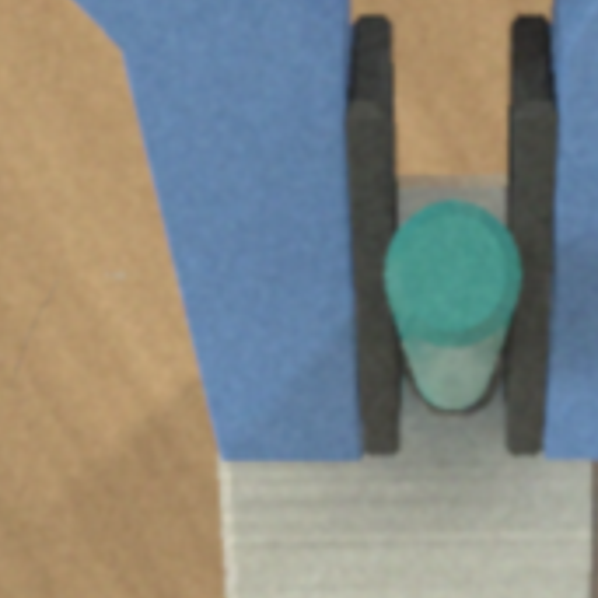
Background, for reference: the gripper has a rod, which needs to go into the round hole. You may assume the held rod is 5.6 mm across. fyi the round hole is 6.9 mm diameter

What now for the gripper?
It's lined up and straight, so guide it straight in.
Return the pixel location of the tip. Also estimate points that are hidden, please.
[452, 370]
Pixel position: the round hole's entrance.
[453, 364]
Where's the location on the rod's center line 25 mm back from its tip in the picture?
[452, 341]
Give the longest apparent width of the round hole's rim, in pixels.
100
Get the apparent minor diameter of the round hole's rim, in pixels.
91
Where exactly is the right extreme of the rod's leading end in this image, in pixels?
[481, 370]
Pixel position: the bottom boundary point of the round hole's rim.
[453, 413]
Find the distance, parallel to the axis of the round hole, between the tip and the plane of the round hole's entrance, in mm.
Unclear from nearly end-on: roughly 0 to 6 mm. A side view would help.
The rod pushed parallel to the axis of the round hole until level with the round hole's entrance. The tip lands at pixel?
[452, 370]
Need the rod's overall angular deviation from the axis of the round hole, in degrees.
0
